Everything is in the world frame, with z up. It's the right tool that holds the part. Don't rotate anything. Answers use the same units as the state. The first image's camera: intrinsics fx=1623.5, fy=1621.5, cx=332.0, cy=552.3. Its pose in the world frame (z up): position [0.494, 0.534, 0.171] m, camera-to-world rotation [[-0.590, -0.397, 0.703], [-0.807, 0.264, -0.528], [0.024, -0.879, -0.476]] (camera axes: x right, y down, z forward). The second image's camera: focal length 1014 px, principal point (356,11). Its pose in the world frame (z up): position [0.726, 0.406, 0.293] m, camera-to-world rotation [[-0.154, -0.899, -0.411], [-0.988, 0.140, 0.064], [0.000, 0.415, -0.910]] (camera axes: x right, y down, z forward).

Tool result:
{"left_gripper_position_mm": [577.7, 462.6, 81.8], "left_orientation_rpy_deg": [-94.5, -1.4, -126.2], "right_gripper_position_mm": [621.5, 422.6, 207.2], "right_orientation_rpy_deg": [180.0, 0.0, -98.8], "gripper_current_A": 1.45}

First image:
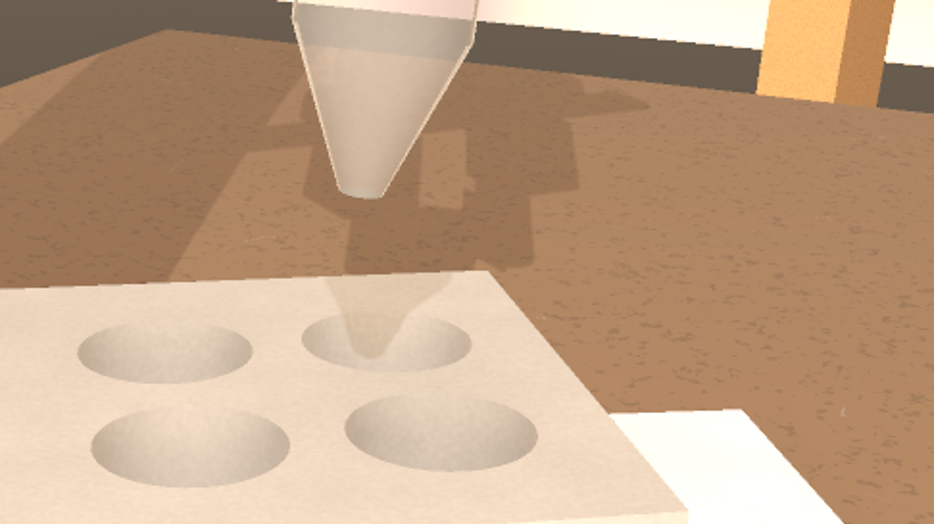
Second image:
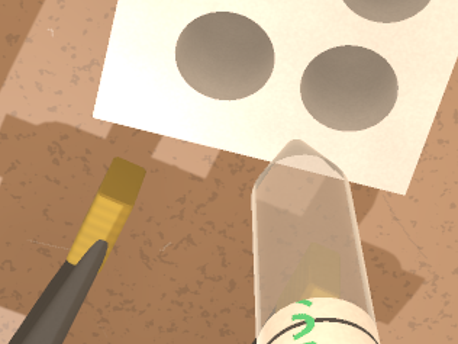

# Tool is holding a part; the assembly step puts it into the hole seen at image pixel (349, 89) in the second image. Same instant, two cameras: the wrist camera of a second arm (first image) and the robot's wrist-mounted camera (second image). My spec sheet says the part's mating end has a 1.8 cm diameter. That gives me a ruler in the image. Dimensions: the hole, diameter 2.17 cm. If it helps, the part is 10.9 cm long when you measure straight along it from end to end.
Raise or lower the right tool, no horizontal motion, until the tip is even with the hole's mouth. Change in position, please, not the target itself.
[0.0, 0.0, -27.6]
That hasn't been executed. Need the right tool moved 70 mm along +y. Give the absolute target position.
[621.5, 492.6, 207.2]
